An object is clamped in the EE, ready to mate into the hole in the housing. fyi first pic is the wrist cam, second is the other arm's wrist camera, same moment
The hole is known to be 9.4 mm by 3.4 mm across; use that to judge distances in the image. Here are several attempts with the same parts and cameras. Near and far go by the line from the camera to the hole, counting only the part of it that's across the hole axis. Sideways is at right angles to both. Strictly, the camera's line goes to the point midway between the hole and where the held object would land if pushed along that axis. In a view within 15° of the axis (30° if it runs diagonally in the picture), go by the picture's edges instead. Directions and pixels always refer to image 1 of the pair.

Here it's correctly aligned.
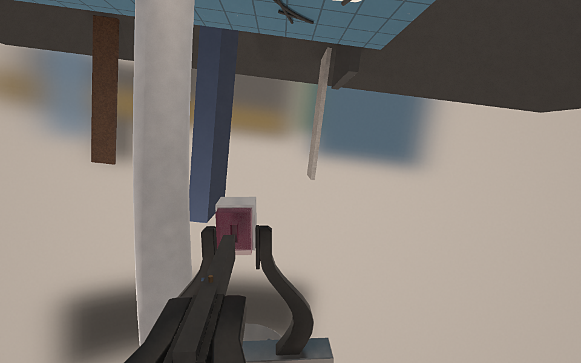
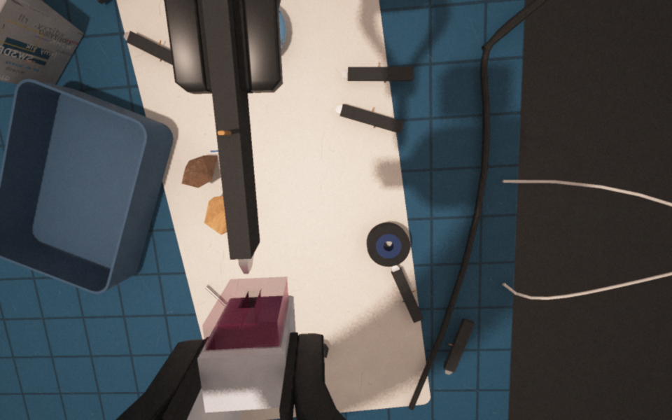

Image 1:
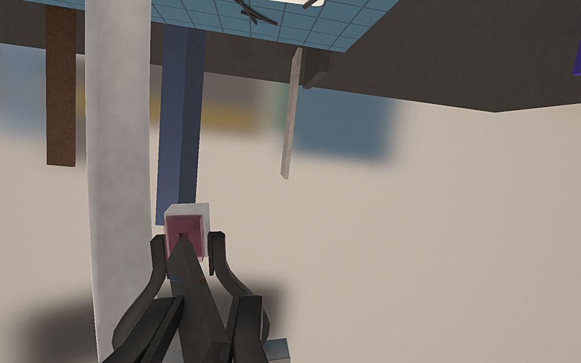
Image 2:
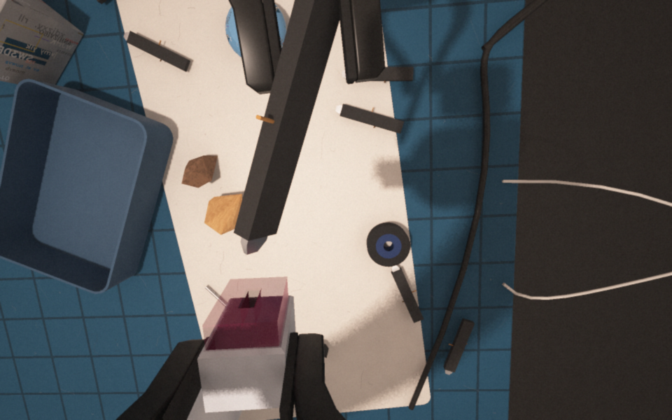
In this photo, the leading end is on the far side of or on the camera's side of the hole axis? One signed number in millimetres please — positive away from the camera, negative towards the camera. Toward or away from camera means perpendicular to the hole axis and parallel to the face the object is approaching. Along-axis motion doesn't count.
-4
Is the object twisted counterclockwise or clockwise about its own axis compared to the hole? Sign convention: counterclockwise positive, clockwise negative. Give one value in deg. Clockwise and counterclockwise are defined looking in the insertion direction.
-30
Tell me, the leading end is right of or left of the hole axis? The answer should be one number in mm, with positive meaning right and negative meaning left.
-2
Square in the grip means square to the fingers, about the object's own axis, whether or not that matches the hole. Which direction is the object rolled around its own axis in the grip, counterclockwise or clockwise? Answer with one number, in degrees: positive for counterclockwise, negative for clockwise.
-30
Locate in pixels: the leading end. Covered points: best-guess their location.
[177, 245]
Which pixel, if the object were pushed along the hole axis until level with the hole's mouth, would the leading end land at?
[182, 234]

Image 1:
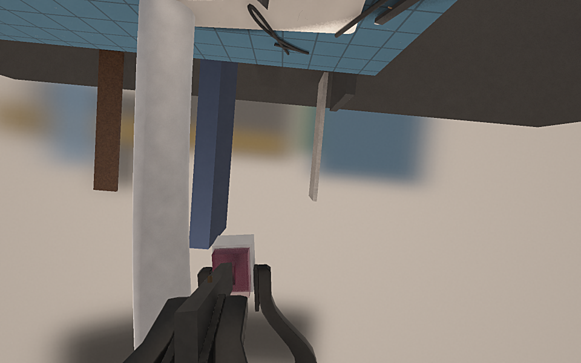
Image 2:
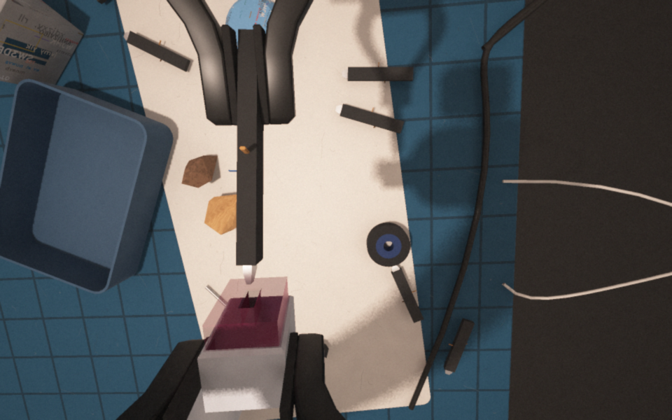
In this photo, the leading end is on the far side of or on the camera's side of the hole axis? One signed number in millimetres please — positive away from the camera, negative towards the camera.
-3
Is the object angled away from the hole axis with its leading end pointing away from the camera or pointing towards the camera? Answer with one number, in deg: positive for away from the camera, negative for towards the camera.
15
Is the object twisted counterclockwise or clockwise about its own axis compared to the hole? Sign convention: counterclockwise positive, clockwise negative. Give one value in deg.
1
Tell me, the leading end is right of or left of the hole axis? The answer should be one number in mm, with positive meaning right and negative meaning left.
-2
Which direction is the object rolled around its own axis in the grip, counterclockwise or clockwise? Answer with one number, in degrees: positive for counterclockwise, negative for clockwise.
3
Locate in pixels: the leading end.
[228, 273]
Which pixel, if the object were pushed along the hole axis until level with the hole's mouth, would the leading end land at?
[229, 270]

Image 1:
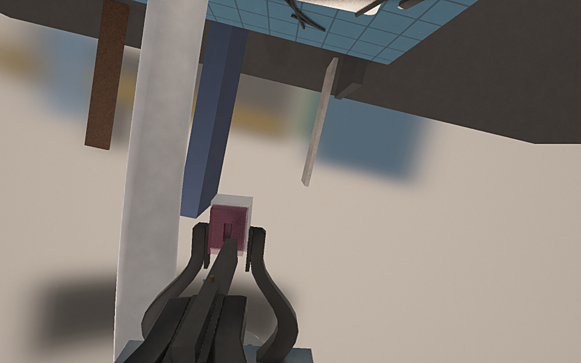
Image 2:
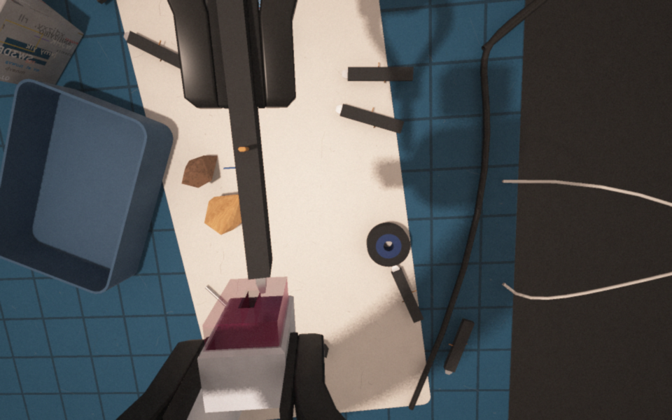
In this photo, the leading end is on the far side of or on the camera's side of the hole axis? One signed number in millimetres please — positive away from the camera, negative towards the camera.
3
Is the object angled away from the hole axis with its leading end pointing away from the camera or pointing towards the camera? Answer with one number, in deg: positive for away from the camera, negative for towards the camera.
2
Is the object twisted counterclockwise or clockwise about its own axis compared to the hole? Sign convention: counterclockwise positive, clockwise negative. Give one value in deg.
6
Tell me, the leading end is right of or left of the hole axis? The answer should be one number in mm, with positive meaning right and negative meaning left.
5
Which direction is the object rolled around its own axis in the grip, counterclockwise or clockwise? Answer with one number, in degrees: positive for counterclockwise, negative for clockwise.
0
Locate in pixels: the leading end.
[234, 245]
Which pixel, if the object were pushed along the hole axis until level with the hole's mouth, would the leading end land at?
[235, 241]
